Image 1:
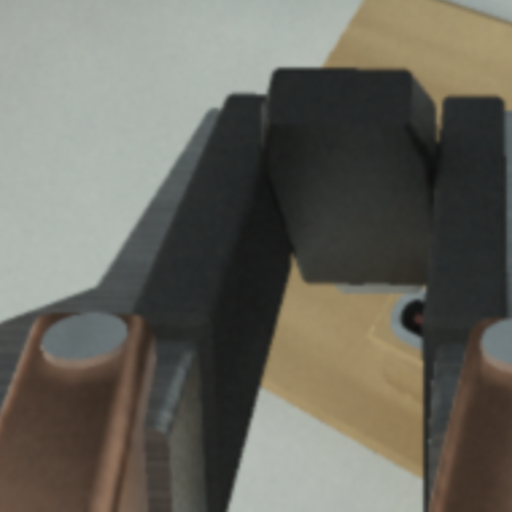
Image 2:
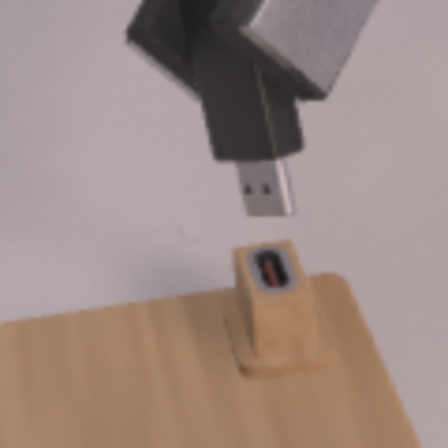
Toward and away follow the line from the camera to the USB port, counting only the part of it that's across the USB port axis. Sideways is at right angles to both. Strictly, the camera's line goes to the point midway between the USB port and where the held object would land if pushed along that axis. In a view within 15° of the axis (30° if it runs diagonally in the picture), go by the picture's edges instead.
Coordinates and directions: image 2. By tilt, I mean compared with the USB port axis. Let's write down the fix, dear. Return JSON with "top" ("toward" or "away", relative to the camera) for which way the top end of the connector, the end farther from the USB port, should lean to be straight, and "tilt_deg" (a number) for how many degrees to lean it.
{"top": "toward", "tilt_deg": 19.9}
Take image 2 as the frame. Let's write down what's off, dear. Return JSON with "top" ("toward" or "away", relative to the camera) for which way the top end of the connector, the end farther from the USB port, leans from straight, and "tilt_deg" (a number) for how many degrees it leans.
{"top": "away", "tilt_deg": 19.9}
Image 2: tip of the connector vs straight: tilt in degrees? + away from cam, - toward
-19.9°
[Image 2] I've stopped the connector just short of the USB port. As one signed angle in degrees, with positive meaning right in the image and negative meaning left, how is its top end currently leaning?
-8.0°
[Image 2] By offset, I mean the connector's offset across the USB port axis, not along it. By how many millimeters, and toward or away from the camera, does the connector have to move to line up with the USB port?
3 mm away from the camera.
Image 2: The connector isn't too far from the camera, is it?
No, it isn't.
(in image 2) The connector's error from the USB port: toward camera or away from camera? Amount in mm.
Toward camera, 3 mm.
